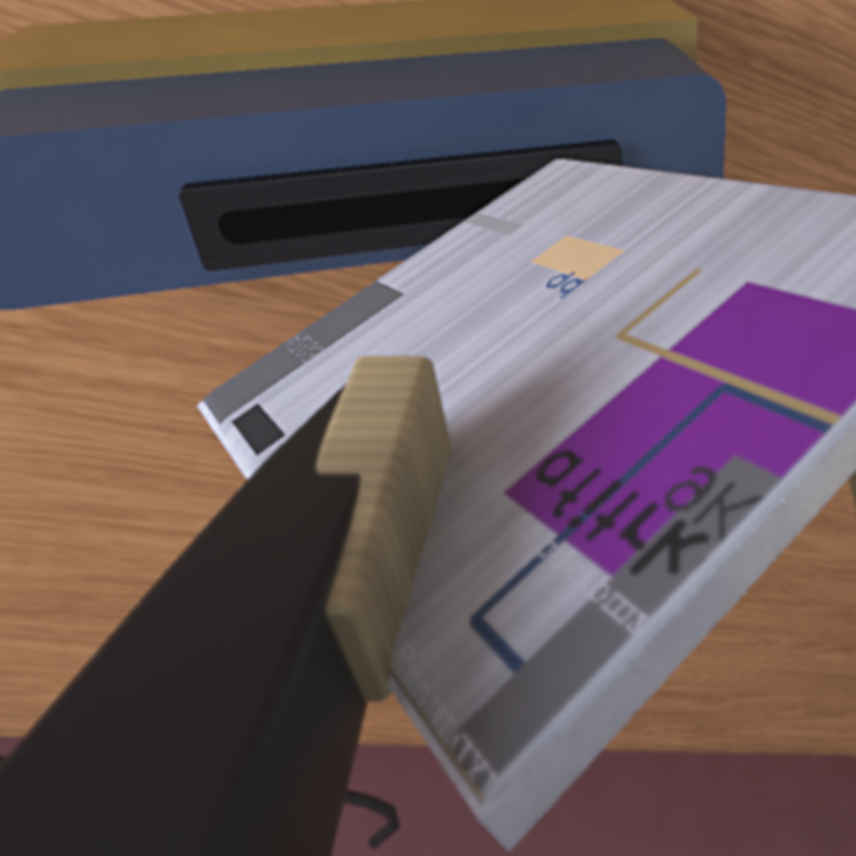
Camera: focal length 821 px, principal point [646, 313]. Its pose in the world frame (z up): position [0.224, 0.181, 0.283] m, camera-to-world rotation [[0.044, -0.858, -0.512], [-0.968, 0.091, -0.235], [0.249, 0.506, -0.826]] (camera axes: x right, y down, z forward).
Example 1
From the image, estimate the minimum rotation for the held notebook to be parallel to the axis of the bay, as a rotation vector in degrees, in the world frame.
[-24, -14, 0]

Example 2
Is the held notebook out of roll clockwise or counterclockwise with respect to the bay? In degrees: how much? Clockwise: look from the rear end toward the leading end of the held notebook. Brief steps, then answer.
Across its leading end, its midline runs from [213, 410] to [563, 171]
Matched to the bay, that would run from [176, 346] to [580, 227]
So it's rolled about 19° counterclockwise
Answer: counterclockwise, 19°

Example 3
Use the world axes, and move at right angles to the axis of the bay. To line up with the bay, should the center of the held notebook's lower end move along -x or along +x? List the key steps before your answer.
Move right ≈ 2.7 mm, along [-0.07, -1.00, 0.00]
Move farther from the camera ≈ 0.8 mm, along [-1.00, 0.07, 0.00]
x: 2.7 × -0.07 + 0.8 × -1.0 = -1.0 mm
Answer: -x

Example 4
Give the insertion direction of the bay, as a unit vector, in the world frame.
[0.00, 0.00, -1.00]

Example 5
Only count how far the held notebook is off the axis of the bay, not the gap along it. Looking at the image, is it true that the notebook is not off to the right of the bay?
Yes

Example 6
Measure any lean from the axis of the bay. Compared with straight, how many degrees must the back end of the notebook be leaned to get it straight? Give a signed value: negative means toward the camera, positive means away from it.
+17°

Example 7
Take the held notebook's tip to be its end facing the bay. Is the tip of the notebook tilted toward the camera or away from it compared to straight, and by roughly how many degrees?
Away from the camera, 17°

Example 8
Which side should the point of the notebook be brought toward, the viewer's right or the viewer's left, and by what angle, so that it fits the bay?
The viewer's right, 22°

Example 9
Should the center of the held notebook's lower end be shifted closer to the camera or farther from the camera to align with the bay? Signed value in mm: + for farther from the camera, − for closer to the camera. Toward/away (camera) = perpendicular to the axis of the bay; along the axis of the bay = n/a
0.8

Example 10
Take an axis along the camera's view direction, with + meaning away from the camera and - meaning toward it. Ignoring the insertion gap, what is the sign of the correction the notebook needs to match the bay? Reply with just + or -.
+

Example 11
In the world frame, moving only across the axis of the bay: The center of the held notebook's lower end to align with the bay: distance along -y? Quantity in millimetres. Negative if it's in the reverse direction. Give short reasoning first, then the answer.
Move right ≈ 2.7 mm, along [-0.07, -1.00, 0.00]
Move farther from the camera ≈ 0.8 mm, along [-1.00, 0.07, 0.00]
y: 2.7 × -1.0 + 0.8 × 0.07 = -2.6 mm
Answer: 2.6

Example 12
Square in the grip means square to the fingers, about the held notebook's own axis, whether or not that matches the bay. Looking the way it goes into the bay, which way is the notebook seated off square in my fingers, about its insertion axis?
Counterclockwise

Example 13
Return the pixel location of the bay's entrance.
[417, 206]

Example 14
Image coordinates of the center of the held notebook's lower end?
[406, 278]

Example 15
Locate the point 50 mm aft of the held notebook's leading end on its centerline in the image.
[537, 336]

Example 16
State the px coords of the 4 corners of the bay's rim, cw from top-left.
[218, 212], [594, 170], [596, 202], [228, 245]

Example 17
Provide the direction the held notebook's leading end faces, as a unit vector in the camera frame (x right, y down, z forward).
[-0.62, -0.21, 0.76]

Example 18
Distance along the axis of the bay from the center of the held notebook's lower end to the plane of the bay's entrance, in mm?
37.1 mm

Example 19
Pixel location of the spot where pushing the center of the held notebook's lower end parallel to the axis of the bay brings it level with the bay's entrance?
[405, 203]

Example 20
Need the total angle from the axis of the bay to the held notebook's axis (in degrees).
28°
